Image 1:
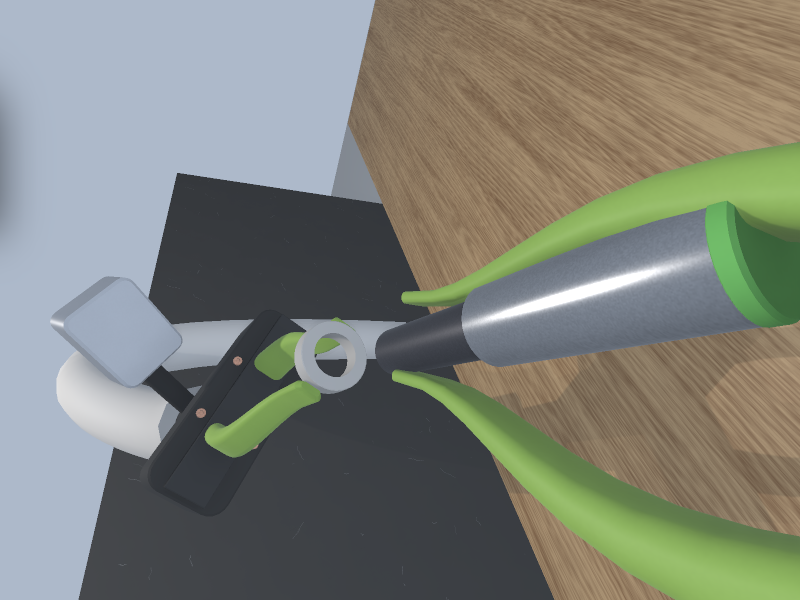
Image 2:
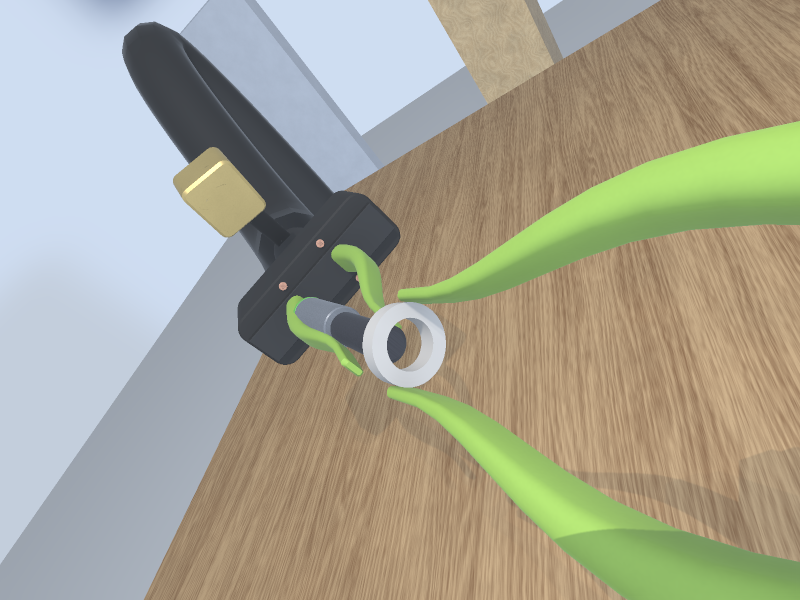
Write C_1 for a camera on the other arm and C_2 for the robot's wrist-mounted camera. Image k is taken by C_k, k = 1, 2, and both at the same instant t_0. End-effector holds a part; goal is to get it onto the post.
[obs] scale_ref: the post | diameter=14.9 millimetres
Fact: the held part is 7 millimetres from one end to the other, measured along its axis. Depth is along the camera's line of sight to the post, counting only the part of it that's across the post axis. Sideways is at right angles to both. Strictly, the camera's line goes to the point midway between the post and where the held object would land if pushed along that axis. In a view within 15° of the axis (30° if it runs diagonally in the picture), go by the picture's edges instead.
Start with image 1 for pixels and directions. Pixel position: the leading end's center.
(335, 354)

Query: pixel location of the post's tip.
(392, 352)

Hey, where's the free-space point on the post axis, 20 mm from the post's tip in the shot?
(366, 359)

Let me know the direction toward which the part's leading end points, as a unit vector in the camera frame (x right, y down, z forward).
[0.53, -0.32, -0.79]

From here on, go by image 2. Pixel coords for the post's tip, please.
(391, 345)

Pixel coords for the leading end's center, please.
(399, 343)

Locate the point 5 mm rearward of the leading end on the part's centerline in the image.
(407, 344)

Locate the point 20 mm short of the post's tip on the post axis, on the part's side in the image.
(418, 356)

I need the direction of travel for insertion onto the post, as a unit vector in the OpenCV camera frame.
[-0.46, -0.09, 0.88]

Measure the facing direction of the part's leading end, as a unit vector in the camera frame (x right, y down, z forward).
[-0.48, 0.03, 0.88]

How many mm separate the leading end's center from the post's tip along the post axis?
24 mm

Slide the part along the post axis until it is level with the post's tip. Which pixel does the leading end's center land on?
(369, 332)

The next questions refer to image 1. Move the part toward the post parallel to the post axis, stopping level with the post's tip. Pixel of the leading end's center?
(363, 345)

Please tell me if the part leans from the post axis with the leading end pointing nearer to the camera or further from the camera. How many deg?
further, 5 degrees

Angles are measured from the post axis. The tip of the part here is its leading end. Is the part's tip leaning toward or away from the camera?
It's leaning away from the camera.

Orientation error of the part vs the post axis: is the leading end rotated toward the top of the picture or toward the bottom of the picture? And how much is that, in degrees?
up, 5 degrees

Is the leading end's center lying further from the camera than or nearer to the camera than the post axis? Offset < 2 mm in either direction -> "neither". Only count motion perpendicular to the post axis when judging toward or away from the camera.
nearer

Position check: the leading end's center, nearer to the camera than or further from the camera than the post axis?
nearer
